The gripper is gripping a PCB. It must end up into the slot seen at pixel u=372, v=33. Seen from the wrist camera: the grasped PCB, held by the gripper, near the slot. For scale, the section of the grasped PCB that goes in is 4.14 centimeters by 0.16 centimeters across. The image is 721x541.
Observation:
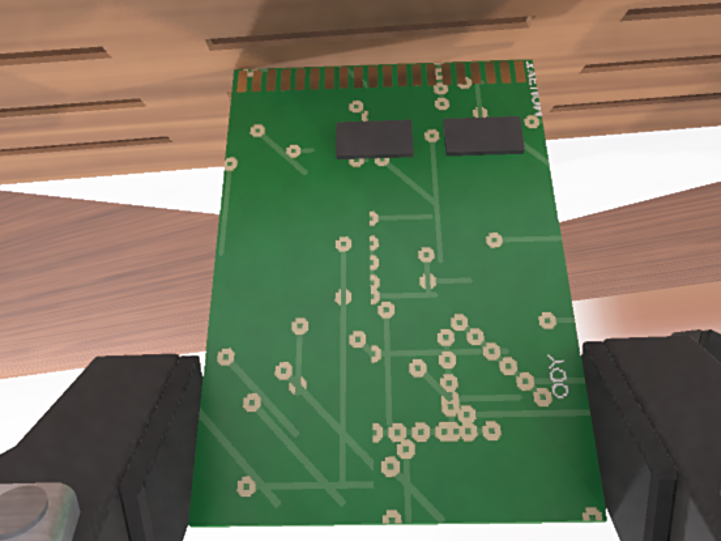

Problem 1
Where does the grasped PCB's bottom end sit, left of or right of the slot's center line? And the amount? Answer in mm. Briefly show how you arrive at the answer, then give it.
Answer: Leading end at (382, 66), slot at (372, 33)
Gap along the axis ≈ 1.9 mm
Pushed straight in, it lands at (380, 54)
Its miss has a component of 6.2 px right
Scale that way ≈ 7.37 px/mm
Offset = 6.2 / 7.37 = 0.8 mm
Answer: right, 0.8 mm

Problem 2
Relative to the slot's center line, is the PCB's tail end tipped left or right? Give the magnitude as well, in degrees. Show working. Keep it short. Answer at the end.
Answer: Leading end at (382, 66)
50 mm back along its center line: (393, 455)
If it were straight, that would be at (426, 451)
The difference has a component of 31.6 px left
At about 9.03 px/mm, that's 31.6 / 9.03 = 3.5 mm
Its tail end leans asin(3.5 / 50) = 4° that way, so its leading end points right
Answer: left, 4 deg

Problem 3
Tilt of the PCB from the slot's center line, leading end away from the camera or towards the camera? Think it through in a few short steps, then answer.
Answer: If it were straight, the PCB would be seen about 64° from end-on
It's seen about 53° from end-on
Its tail end leans 64 - 53 = 11° towards the camera, so its leading end points away from the camera
Answer: away

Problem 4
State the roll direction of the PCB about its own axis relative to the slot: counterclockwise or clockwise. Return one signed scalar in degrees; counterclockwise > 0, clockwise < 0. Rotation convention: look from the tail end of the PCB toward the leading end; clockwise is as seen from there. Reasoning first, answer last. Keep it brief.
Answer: Across its leading end, its midline runs from (236, 71) to (530, 61)
Matched to the slot, that would run from (234, 66) to (528, 67)
So it's rolled about 4° counterclockwise
Answer: 4

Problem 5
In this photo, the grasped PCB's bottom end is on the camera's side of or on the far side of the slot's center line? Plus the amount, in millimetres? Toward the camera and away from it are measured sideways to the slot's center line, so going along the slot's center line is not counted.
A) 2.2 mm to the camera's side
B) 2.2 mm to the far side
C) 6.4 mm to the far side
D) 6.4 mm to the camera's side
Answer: C

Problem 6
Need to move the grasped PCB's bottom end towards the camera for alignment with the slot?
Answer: yes
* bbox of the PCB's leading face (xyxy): [235, 58, 531, 75]
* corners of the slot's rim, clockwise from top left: (210, 41), (530, 18), (526, 26), (213, 48)
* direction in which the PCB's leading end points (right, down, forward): [-0.01, -0.88, 0.47]
